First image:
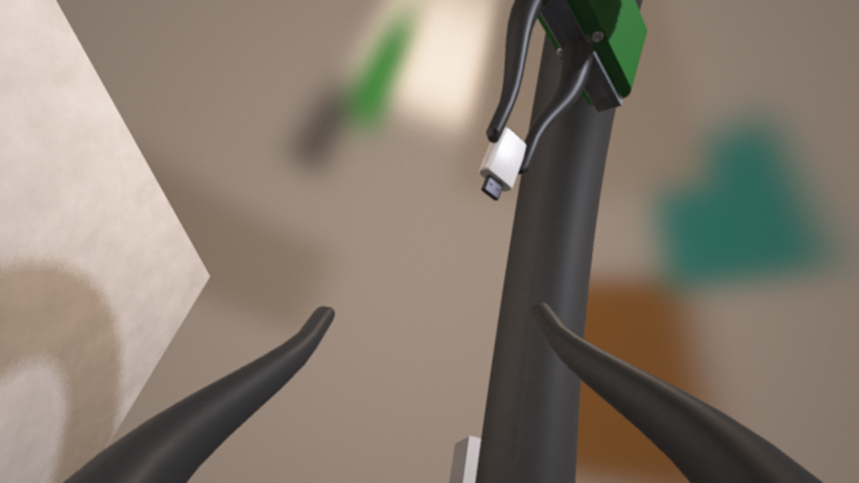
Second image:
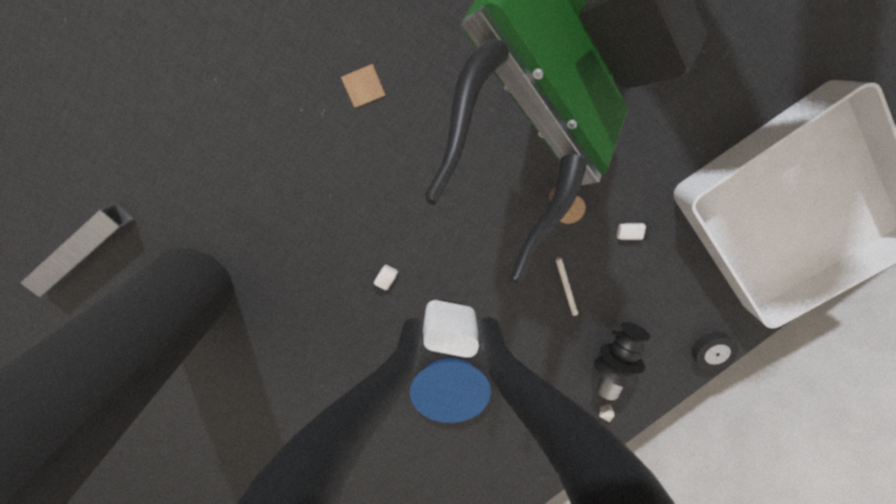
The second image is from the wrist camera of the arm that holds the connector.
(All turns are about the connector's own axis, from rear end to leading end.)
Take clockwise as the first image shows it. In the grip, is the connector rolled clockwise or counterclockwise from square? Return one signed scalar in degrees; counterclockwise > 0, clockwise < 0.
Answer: 12.7
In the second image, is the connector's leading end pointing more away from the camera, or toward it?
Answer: Away
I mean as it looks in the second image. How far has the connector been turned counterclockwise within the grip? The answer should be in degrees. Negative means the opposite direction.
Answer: -12.7
